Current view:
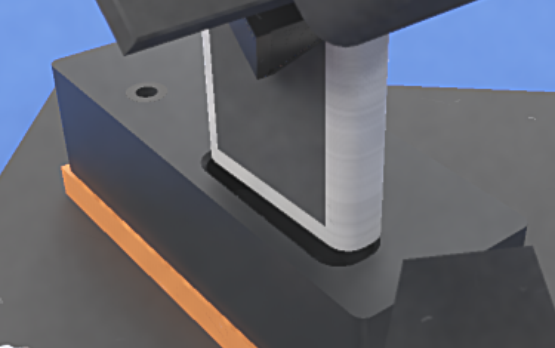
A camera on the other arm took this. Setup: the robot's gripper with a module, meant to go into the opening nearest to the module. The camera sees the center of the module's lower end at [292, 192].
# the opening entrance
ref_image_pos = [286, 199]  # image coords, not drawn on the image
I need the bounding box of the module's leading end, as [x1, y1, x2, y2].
[216, 141, 377, 250]

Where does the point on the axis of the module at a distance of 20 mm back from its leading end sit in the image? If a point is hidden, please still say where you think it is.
[290, 122]

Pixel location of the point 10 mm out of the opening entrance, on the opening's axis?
[285, 165]

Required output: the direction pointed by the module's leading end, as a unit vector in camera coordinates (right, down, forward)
[-0.06, 0.83, 0.55]

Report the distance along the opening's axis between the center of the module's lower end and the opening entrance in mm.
0.8 mm

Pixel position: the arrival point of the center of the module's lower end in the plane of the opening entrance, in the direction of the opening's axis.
[292, 194]

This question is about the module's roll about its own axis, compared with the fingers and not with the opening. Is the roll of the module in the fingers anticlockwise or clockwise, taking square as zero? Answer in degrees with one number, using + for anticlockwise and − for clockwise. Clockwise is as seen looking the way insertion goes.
0.0

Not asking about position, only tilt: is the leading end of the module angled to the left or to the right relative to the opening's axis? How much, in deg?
0.0°

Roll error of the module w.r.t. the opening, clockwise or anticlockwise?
anticlockwise

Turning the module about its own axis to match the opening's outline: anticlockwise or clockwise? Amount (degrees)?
clockwise, 1.6°

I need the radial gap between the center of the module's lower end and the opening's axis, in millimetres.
2.4 mm
